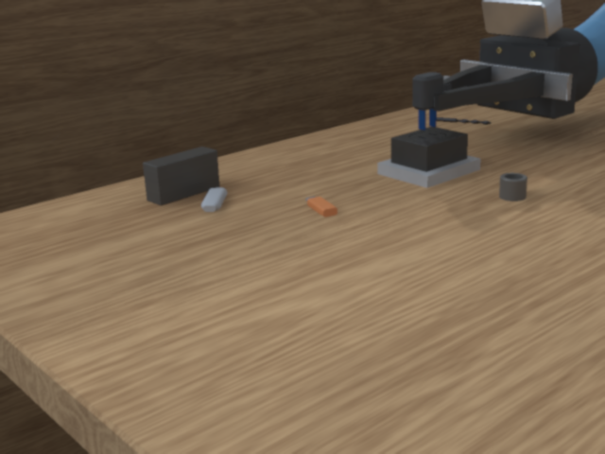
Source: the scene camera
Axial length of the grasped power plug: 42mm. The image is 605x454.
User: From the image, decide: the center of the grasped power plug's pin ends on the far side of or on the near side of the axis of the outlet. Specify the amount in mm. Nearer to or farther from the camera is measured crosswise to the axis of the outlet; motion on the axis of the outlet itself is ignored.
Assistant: Can't tell exactly from this view: somewhere between 7.0 mm to the near side and 6.0 mm to the far side. I'd look again from closer, or from another side.
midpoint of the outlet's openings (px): (427, 135)
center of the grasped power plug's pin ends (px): (427, 128)
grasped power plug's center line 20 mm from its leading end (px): (427, 103)
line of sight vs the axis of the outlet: 75°
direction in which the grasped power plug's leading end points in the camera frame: [0.04, 0.93, 0.35]
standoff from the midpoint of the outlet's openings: 6.2 mm
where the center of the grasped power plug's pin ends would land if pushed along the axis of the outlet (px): (427, 135)
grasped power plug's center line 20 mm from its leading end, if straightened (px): (427, 103)
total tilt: 0°
